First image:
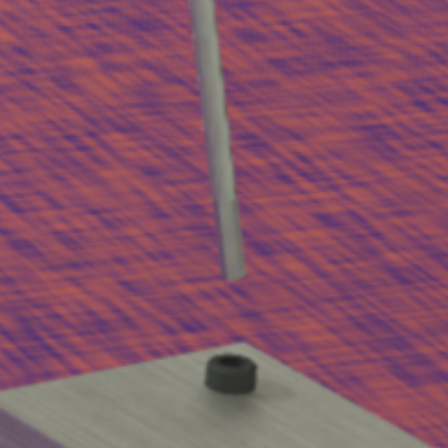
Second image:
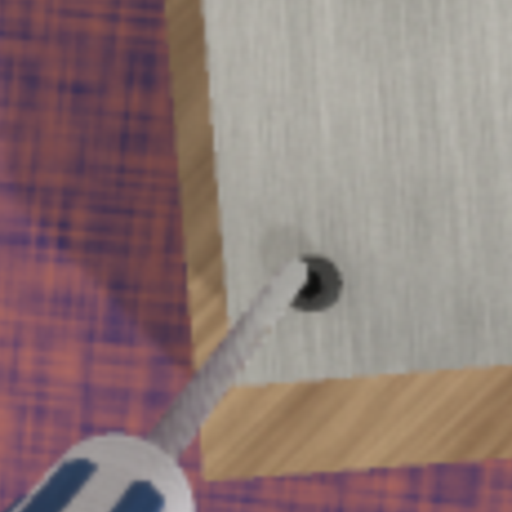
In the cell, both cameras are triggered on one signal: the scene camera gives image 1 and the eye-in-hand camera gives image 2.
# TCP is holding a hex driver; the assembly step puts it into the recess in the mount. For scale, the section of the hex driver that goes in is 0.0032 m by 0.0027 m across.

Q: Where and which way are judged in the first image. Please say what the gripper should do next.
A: Swing the hex driver's rear end 11° right and 10° to the near side, pivoting on its tip. Twist it 4° counterclockwise, as seen from its rear end. Shift the hex driver 0.6 mm right and 2.1 mm to the far side. Then guide it straight in.
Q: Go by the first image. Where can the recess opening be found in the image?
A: (232, 362)
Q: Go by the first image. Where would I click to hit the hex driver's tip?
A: (233, 278)
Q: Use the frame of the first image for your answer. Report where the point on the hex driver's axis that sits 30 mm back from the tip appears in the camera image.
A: (206, 41)
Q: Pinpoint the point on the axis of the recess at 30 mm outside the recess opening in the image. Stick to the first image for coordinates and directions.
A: (248, 137)
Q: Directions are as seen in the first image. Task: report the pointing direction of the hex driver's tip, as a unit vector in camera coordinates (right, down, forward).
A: [0.12, 0.98, 0.14]
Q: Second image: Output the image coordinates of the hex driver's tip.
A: (295, 271)
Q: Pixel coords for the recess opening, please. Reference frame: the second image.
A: (307, 284)
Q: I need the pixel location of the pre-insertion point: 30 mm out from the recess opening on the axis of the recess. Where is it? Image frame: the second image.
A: (235, 284)
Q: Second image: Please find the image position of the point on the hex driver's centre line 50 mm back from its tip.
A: (192, 407)
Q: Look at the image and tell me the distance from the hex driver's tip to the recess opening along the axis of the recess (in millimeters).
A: 12.0 mm
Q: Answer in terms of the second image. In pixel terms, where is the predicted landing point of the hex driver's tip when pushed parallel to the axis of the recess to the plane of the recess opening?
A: (321, 271)
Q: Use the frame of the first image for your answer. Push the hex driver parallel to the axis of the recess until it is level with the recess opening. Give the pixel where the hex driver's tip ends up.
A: (227, 367)
